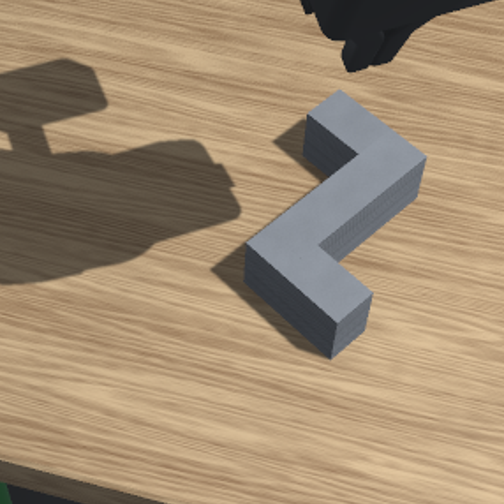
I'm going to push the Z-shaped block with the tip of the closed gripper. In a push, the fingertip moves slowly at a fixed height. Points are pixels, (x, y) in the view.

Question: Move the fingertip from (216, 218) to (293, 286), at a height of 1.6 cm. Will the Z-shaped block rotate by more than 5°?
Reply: Yes
